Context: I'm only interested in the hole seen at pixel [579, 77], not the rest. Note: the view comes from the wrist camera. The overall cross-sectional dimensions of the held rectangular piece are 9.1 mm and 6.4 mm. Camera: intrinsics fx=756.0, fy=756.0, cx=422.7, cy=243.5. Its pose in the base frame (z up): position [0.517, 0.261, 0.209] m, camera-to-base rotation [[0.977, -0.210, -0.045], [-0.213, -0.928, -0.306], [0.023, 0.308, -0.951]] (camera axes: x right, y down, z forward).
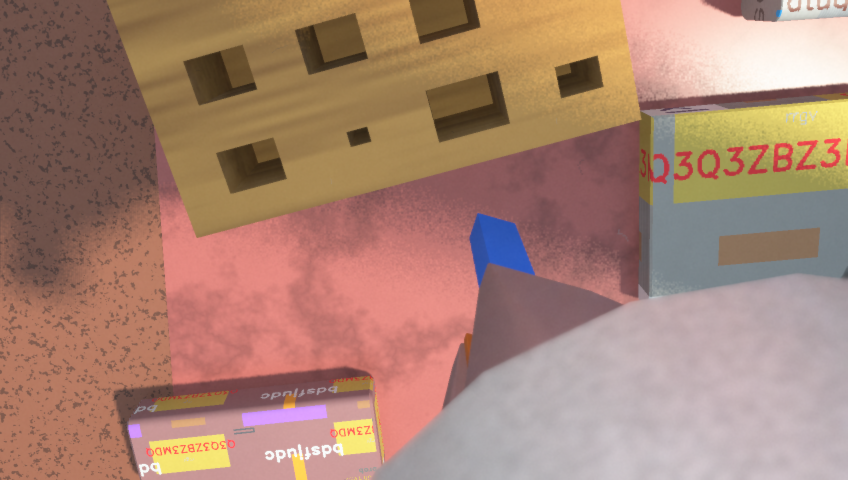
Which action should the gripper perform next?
Twist the held rectangular piece 31.3 degrees counterclockwise, as seen from its rear end. Shift the held rectangular piece 19 mm right and 34 mm toward the top of the picture. Then push it straight in.

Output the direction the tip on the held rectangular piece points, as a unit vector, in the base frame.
[0.02, 0.01, -1.00]

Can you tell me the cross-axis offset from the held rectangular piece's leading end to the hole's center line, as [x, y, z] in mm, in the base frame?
[26.1, 29.5, 0.0]

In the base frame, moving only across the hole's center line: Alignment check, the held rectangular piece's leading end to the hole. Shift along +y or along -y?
+y

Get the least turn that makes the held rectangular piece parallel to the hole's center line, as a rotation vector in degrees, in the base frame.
[-1, 1, 0]

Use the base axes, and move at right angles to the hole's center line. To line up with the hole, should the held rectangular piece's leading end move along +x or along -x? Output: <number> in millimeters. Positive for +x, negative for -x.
+26
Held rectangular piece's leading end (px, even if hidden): (491, 230)
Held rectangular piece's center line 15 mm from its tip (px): (498, 251)
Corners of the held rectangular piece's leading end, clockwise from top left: (478, 214), (512, 224), (504, 245), (471, 236)
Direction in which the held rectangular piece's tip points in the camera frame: [0.00, -0.33, 0.95]

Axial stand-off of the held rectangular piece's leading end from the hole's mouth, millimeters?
Unclear when looking along the axis: about 0 to 13 mm. A side view would help.
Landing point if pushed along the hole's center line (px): (489, 224)
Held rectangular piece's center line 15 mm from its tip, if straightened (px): (499, 250)
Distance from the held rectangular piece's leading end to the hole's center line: 39 mm
